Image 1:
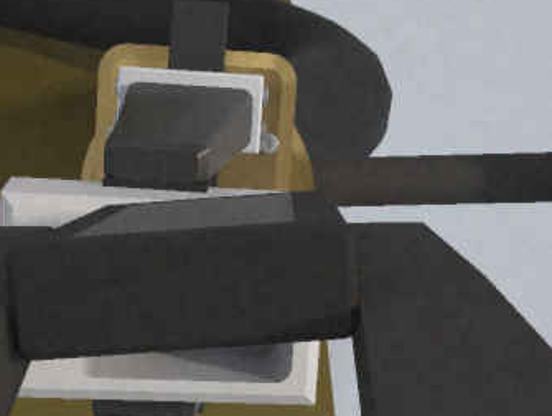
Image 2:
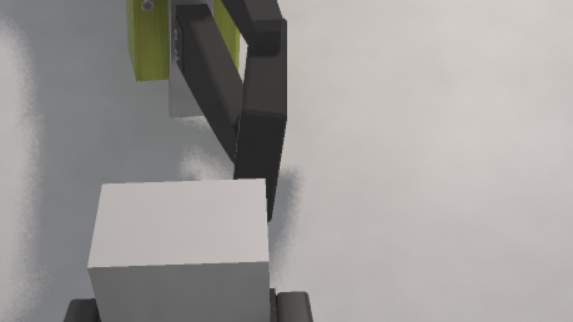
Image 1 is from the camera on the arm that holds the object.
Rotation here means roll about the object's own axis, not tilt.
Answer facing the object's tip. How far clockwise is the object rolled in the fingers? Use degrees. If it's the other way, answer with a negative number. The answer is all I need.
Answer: 3
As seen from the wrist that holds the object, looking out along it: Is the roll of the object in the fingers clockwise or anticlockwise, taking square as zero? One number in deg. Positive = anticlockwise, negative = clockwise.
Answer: 3
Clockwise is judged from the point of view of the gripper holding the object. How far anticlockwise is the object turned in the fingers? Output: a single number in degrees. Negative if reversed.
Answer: 3
